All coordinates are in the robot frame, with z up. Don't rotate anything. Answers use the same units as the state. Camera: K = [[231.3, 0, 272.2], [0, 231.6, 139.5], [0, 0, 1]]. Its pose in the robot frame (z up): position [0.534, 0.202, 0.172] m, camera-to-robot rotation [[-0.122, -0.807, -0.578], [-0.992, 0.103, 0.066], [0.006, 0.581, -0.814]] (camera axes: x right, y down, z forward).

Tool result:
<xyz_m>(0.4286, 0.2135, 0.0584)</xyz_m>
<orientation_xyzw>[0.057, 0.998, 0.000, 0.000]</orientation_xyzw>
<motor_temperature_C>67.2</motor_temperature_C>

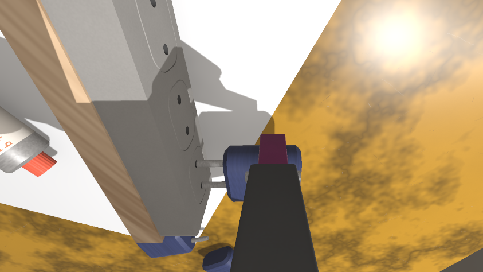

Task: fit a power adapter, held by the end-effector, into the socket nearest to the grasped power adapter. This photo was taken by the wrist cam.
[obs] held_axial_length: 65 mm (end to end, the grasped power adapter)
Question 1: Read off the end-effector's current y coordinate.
0.2135

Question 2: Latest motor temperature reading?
67.2 C
